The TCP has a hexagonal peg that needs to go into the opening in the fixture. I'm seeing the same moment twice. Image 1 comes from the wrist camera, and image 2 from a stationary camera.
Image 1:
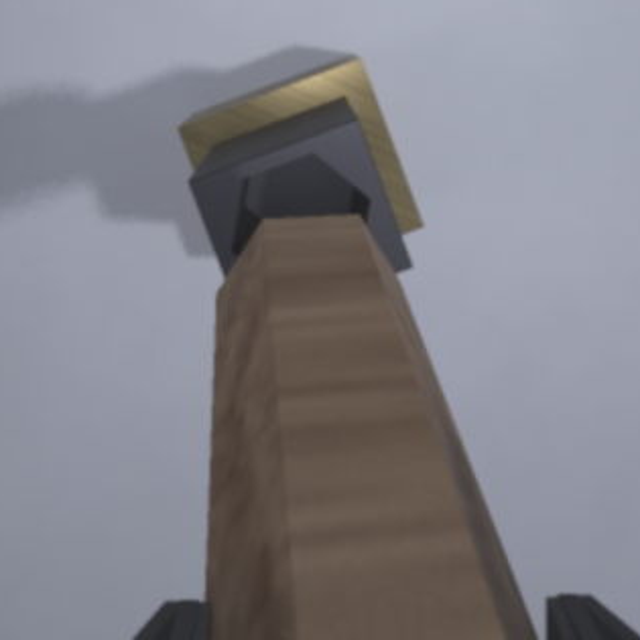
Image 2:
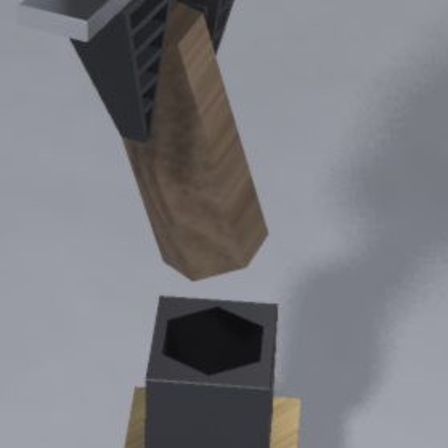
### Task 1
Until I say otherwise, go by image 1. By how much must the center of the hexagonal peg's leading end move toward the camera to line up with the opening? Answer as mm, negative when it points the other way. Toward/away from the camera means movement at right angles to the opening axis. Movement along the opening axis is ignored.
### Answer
-1

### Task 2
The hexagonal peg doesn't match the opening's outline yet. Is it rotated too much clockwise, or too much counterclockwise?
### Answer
It's rotated too much clockwise.

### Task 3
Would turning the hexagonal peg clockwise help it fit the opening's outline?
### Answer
No.

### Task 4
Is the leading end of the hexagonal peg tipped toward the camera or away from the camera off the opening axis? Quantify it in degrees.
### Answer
15° toward

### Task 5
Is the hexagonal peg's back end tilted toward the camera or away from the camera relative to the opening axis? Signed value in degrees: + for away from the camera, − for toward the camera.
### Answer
15

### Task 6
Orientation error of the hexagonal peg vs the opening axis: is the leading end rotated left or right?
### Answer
left

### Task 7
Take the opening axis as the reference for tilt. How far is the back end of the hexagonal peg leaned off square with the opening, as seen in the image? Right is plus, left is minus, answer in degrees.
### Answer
6°
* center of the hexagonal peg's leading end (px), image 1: (309, 287)
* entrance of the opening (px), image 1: (301, 225)
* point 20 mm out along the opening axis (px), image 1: (300, 256)
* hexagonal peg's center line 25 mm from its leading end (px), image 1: (330, 402)
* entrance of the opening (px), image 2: (213, 340)
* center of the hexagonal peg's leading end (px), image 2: (215, 247)
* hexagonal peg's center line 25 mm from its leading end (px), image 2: (194, 181)
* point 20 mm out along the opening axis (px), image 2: (215, 289)
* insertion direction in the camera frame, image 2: [0.00, 0.85, 0.53]
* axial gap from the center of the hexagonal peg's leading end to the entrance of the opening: 37 mm
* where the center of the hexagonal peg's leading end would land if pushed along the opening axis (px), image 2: (212, 343)
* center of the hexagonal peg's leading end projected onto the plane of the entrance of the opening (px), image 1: (307, 222)

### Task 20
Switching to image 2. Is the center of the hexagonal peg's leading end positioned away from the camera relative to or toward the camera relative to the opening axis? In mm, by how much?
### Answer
2 mm toward

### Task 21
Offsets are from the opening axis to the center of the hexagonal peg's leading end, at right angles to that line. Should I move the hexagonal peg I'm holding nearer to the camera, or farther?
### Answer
I should move it farther.

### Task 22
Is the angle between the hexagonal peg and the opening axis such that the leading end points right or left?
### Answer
right

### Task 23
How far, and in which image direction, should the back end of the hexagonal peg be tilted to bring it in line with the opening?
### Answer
16° to the right
